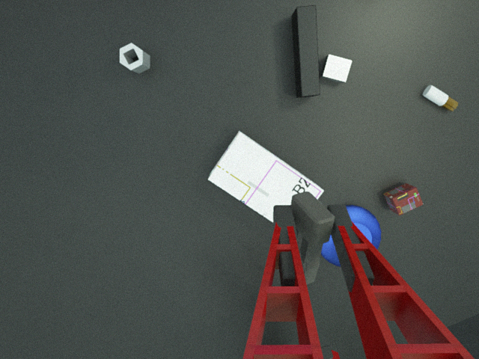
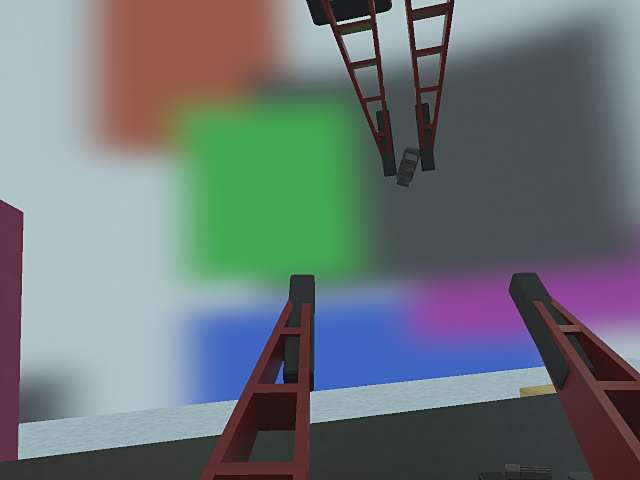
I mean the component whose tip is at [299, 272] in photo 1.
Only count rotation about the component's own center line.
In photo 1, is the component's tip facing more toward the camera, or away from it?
Away
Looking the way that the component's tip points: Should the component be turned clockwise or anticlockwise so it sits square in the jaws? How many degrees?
Clockwise, 24°
